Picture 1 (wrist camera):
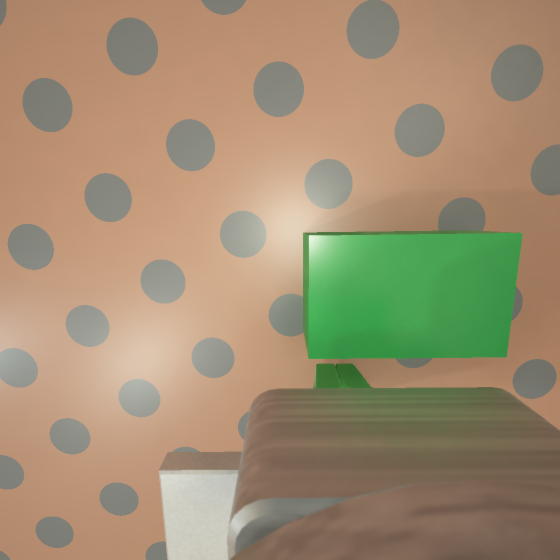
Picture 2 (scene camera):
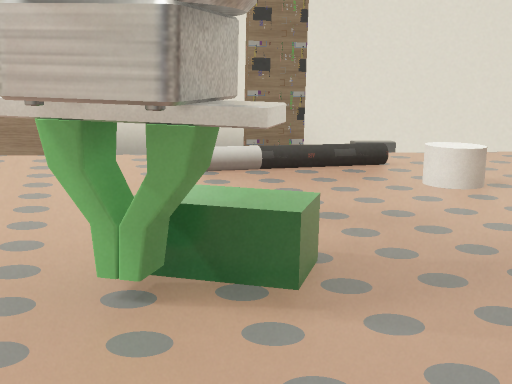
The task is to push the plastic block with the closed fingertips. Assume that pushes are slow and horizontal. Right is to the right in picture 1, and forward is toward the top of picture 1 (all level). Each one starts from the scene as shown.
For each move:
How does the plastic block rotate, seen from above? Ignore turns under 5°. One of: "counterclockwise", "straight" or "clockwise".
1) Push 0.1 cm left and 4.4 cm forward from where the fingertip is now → clockwise
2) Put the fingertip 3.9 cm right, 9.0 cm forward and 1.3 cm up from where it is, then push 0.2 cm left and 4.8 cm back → clockwise
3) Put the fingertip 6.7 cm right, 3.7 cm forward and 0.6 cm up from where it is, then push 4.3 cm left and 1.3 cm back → clockwise
